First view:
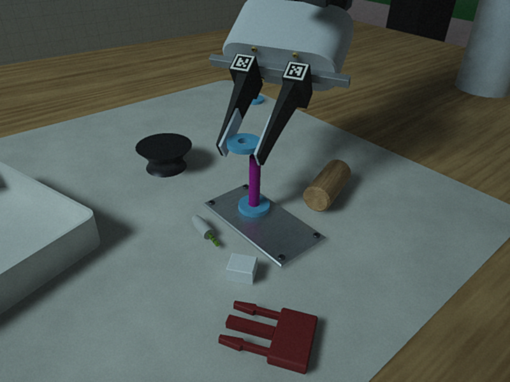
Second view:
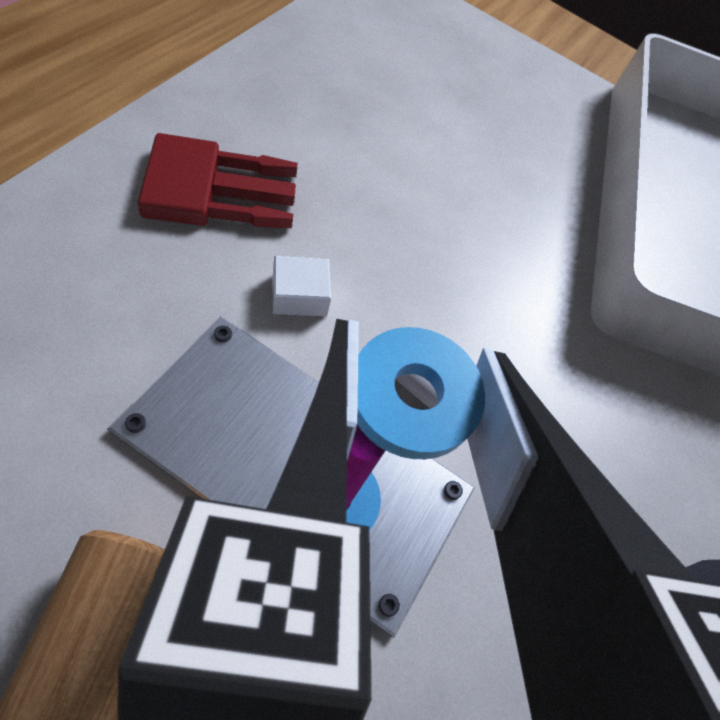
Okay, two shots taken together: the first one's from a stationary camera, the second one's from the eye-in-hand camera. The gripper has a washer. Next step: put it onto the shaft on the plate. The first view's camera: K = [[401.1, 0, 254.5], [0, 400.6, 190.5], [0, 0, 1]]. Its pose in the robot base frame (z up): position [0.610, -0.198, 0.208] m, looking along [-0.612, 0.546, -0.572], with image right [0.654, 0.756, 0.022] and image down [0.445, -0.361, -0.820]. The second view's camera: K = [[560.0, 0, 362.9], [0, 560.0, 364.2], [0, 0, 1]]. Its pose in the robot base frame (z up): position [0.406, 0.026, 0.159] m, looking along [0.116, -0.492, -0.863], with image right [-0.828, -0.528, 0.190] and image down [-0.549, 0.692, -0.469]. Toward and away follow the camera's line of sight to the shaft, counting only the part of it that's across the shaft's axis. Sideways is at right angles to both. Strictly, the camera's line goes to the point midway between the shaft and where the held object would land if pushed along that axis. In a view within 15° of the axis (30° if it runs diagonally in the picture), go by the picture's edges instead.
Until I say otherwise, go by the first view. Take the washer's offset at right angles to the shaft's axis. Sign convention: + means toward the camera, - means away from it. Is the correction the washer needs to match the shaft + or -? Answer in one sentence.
The correction is -.
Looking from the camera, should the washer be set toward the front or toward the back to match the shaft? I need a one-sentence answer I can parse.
It should be set toward the back.
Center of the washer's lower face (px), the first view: [244, 146]
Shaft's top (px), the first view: [255, 156]
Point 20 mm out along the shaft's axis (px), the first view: [255, 132]
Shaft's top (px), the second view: [366, 438]
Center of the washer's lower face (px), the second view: [413, 396]
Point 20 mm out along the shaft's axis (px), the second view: [389, 397]
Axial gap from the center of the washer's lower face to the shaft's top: 10.2 mm
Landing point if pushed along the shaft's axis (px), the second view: [400, 416]
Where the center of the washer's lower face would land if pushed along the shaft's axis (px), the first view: [244, 158]
